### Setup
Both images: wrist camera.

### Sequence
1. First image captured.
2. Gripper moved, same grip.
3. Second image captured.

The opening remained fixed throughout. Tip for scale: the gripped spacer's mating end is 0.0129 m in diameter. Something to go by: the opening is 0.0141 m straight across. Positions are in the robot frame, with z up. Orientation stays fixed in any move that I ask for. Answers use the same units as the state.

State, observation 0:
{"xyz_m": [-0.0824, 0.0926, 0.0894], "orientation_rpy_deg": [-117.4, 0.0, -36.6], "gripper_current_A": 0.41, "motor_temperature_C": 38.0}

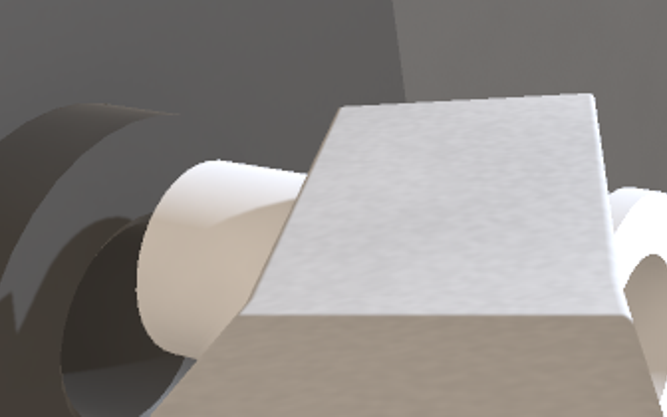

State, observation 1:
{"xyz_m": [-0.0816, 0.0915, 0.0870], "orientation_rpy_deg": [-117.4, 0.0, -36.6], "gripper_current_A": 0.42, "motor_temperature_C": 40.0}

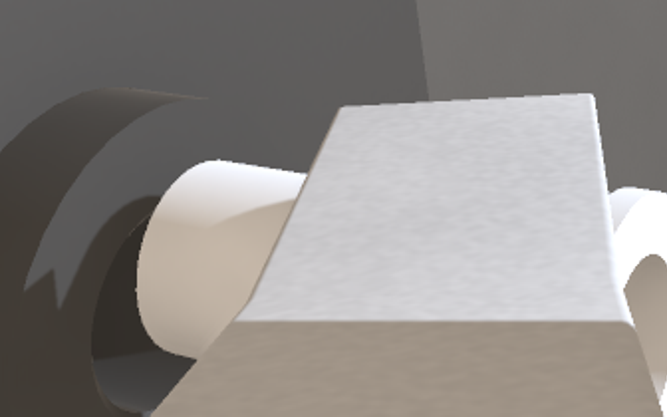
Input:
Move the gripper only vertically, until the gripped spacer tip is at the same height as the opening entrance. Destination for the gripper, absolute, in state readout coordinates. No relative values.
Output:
[-0.0816, 0.0915, 0.0830]
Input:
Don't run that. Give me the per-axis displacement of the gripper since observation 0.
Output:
[0.0008, -0.0011, -0.0024]
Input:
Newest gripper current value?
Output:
0.42 A
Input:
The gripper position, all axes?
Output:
[-0.0816, 0.0915, 0.0870]
